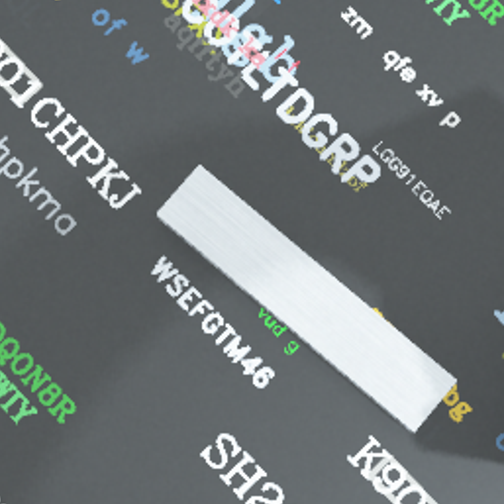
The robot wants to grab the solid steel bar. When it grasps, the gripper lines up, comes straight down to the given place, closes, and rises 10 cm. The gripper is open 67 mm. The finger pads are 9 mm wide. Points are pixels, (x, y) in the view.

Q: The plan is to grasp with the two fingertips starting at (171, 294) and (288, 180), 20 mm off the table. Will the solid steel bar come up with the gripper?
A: No.
